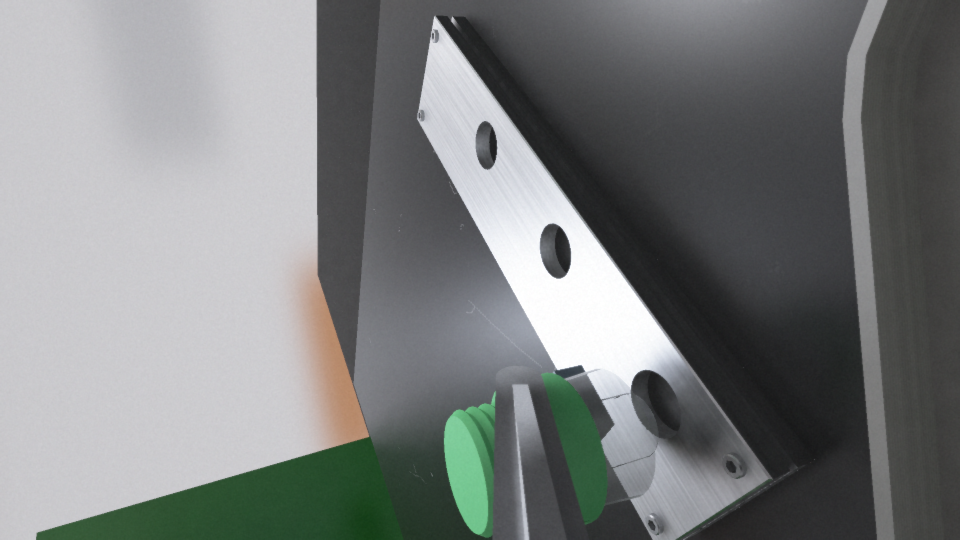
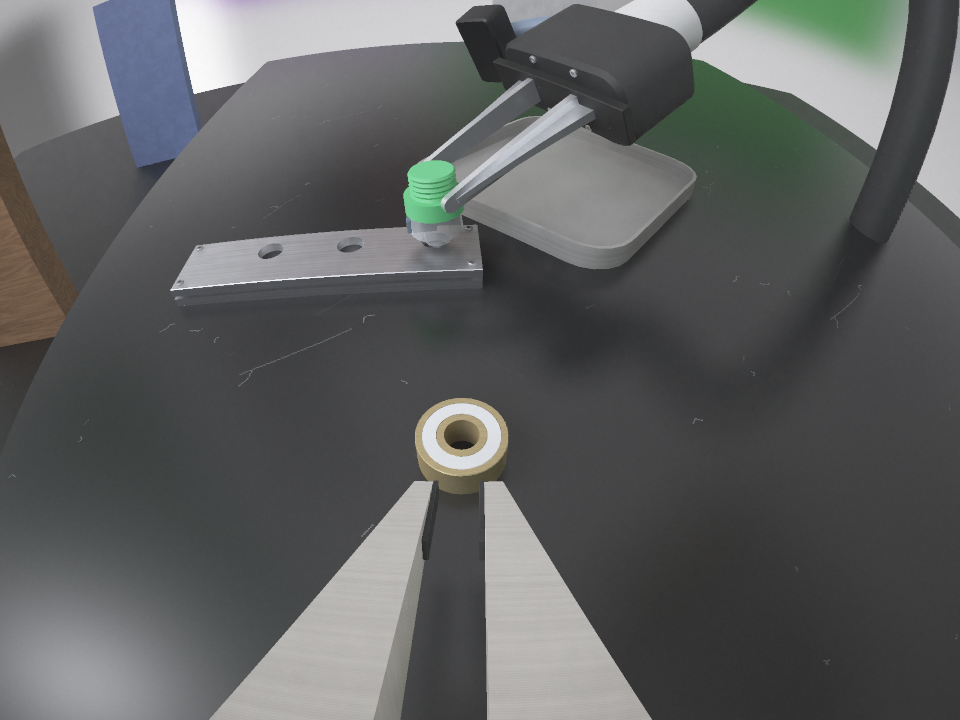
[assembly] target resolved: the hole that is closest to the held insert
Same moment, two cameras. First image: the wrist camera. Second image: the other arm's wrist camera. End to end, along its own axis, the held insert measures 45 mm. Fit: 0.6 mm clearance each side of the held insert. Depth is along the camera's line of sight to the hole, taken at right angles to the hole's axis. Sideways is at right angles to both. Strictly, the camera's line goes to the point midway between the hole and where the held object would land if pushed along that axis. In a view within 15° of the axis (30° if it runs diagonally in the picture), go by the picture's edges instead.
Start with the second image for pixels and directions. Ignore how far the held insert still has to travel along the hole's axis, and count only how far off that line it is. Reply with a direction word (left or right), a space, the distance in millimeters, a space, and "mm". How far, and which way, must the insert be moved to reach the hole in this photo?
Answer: left 1.6 mm
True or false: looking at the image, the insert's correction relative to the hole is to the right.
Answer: False
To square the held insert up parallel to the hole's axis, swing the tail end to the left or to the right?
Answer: Right
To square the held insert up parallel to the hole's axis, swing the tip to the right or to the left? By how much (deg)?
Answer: 2.9° left
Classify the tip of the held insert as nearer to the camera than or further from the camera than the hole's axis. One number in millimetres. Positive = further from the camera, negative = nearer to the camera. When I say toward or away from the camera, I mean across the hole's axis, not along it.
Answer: -4.9
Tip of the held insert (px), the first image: (637, 424)
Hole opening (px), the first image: (654, 403)
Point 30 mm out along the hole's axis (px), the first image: (548, 440)
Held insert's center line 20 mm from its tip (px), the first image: (566, 444)
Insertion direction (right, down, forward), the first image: [0.89, -0.15, 0.42]
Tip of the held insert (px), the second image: (438, 239)
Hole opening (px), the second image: (435, 240)
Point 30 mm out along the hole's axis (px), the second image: (433, 195)
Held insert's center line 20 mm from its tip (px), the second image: (435, 209)
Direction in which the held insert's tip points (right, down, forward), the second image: [0.03, 0.67, 0.74]
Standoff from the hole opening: 3.7 mm
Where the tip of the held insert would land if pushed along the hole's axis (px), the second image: (438, 244)
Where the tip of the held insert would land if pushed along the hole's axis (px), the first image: (649, 420)
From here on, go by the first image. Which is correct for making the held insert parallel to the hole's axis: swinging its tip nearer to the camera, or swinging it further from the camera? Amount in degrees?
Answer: 0.8° further
